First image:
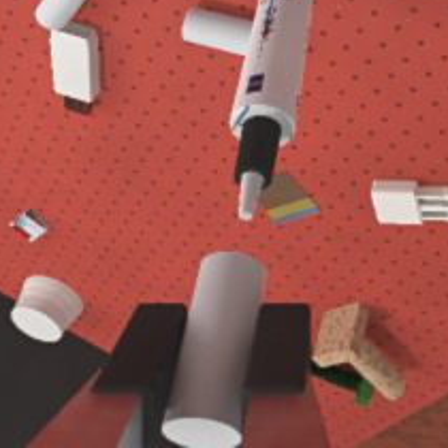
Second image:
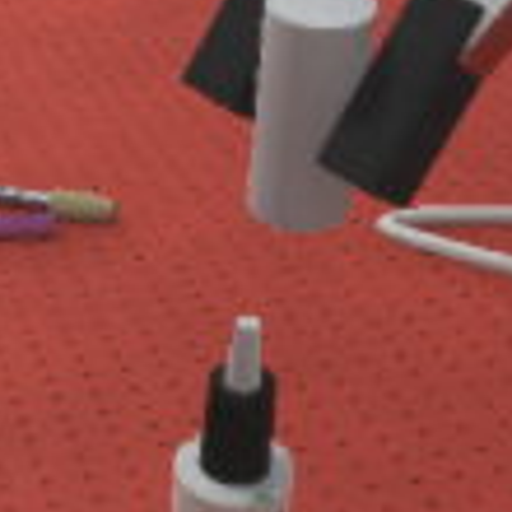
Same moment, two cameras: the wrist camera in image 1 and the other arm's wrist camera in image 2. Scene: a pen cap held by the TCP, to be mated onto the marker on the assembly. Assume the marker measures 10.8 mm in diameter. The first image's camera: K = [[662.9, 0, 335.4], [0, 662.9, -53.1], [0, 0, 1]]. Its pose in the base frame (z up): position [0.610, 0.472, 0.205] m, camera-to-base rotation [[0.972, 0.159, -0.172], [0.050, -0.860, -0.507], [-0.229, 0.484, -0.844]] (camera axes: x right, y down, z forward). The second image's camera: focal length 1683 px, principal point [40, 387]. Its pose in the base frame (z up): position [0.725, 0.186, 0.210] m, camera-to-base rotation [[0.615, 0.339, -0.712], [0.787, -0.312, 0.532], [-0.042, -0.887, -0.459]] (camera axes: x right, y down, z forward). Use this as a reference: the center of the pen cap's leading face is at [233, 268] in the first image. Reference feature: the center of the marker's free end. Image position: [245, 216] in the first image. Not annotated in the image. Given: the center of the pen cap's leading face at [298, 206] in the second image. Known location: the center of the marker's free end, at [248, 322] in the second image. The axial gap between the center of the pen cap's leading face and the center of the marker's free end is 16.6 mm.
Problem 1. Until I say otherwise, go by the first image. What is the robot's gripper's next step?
Move the pen cap 6.9 mm away from the camera. Then push it straight on.
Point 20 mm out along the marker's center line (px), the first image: [229, 301]
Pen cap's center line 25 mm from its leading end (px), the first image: [207, 403]
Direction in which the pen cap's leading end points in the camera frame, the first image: [0.06, -0.57, 0.82]
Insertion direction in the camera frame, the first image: [0.06, -0.57, 0.82]
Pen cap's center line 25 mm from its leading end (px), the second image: [317, 38]
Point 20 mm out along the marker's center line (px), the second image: [260, 199]
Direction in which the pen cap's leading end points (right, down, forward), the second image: [0.00, 0.79, 0.62]
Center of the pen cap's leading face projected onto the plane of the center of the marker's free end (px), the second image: [287, 306]
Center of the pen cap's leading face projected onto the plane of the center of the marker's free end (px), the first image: [247, 198]
